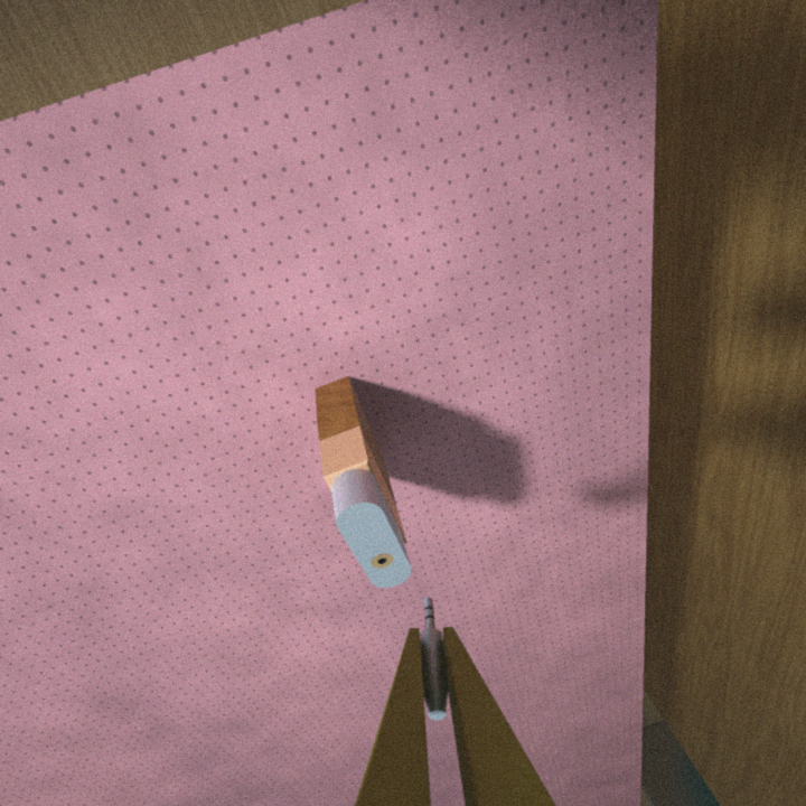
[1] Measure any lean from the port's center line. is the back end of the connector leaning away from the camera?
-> no
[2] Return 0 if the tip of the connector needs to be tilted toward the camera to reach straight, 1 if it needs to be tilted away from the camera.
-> 0
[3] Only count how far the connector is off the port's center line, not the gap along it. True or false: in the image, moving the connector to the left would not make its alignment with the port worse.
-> True
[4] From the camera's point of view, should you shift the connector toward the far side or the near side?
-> The far side
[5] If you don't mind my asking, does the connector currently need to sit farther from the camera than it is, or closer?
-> farther
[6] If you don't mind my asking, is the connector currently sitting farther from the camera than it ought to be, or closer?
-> closer
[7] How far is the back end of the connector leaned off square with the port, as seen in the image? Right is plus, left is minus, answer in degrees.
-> -11°
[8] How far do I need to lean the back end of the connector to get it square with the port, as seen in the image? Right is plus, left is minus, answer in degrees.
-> 11°
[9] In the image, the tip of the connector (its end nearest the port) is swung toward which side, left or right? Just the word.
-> right
